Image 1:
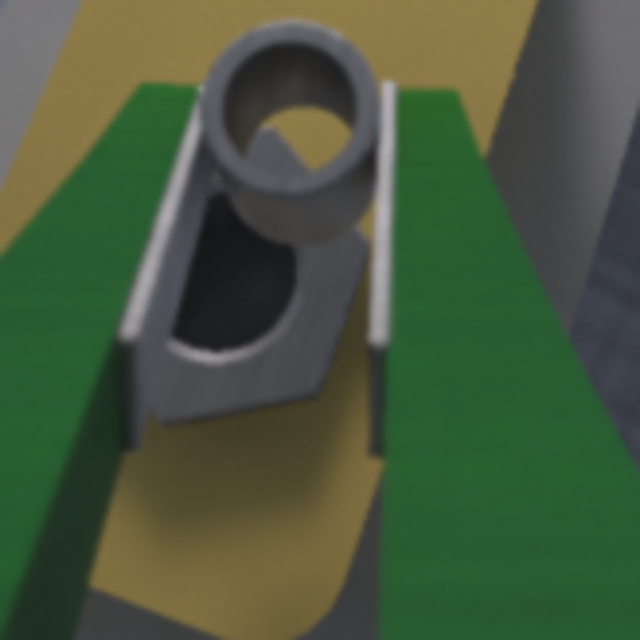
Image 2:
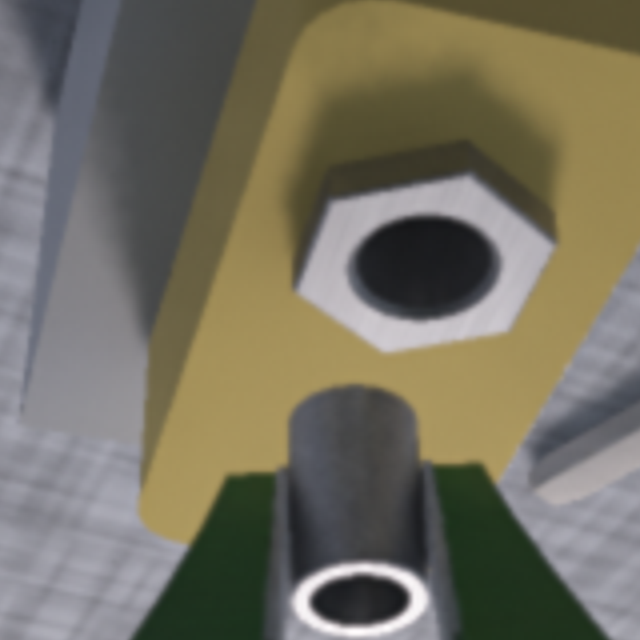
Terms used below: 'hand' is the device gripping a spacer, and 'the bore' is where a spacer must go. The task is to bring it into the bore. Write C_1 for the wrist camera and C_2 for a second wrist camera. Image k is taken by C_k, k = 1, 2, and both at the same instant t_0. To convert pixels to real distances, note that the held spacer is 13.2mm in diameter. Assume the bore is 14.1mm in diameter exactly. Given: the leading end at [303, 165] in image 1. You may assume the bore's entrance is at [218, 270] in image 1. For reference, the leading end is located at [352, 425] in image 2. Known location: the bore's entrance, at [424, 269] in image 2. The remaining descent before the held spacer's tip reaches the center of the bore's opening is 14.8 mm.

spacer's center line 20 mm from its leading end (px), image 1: [290, 109]
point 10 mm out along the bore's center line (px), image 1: [208, 254]
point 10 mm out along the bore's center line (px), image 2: [428, 342]
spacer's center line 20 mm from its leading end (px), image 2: [360, 594]
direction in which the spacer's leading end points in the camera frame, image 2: [-0.03, -0.80, 0.61]
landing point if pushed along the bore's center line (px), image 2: [349, 316]
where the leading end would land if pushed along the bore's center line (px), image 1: [309, 196]

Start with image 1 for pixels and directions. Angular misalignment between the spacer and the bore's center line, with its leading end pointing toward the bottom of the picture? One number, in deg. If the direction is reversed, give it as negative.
1

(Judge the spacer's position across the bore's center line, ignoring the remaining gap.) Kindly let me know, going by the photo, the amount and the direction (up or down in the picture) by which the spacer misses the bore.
Up, 7 mm

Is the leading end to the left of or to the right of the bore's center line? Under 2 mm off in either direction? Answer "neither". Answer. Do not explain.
right

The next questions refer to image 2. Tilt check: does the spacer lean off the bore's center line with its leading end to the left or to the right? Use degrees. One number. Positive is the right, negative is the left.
-1
